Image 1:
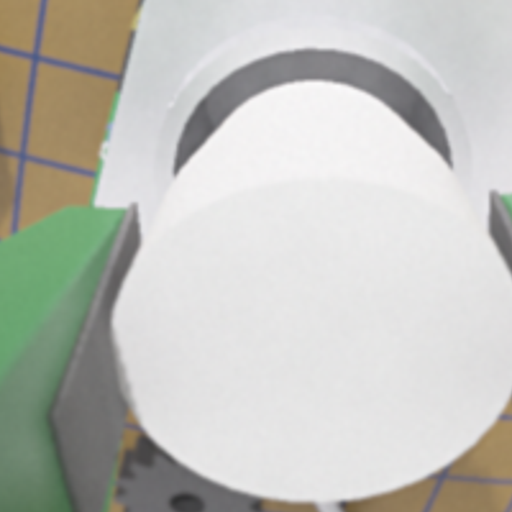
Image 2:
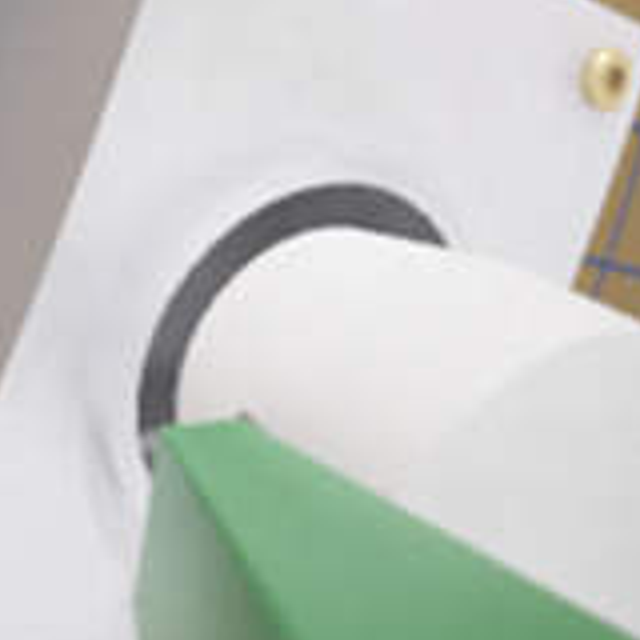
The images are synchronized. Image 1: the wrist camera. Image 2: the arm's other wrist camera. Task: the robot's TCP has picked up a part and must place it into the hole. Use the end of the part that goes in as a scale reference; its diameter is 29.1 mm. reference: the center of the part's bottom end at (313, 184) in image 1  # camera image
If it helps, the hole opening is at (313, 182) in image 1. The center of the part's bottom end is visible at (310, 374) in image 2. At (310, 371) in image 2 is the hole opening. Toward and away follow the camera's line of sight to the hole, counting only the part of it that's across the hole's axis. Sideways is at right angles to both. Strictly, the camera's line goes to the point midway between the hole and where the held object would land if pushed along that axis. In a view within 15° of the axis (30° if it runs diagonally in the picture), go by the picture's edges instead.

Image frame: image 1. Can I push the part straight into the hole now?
Yes. It's lined up and straight, so push it straight in.
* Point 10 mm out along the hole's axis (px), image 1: (315, 226)
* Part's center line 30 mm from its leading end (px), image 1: (318, 353)
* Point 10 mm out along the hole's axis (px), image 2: (375, 426)
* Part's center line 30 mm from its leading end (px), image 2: (535, 569)
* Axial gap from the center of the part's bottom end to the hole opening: 0.1 mm
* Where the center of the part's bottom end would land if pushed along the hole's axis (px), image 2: (309, 373)
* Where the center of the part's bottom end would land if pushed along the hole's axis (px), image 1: (313, 183)
